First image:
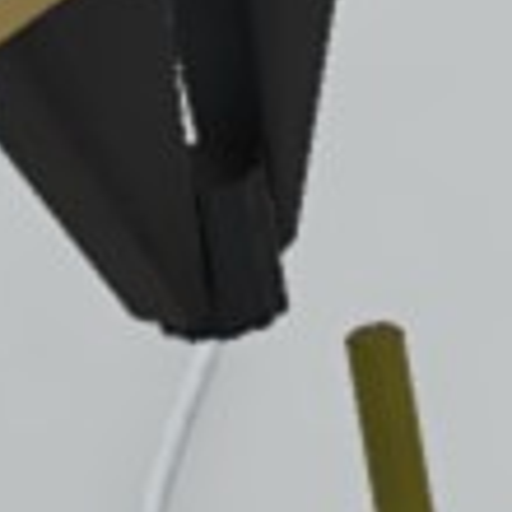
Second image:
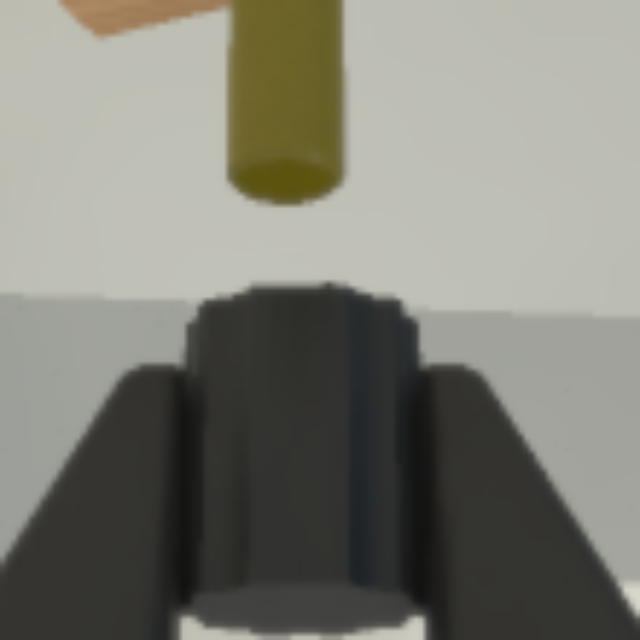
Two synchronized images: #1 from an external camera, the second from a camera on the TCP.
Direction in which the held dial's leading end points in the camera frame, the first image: [0.11, 0.92, 0.36]
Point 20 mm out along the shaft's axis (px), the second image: (284, 539)
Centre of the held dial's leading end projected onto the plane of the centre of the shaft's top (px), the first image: (225, 322)
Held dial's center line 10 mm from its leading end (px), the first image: (209, 234)

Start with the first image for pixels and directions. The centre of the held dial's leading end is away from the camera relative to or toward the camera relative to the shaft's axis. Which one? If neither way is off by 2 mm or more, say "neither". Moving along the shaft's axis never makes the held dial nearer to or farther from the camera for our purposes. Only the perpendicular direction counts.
Away

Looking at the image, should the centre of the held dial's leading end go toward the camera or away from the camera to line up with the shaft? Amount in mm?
Toward, 10.4 mm
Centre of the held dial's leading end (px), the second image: (302, 326)
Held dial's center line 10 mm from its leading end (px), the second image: (302, 476)
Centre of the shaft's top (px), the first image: (373, 333)
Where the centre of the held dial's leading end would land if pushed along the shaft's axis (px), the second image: (302, 310)
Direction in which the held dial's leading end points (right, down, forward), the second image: [0.00, -0.90, 0.43]

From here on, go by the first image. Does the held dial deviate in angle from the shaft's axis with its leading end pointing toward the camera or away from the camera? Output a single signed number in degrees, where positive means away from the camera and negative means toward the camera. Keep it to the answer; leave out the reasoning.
0
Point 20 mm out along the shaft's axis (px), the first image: (346, 173)
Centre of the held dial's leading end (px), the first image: (223, 313)
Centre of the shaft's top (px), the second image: (285, 182)
